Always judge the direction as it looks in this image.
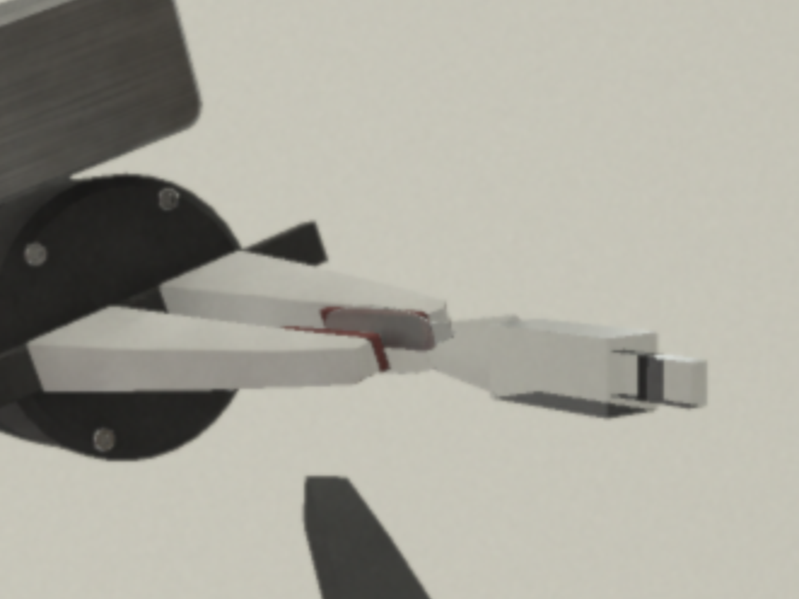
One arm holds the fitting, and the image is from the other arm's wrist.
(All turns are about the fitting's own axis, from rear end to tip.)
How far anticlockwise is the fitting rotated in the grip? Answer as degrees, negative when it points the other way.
-18
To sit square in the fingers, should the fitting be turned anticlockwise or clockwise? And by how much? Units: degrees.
anticlockwise, 18 deg
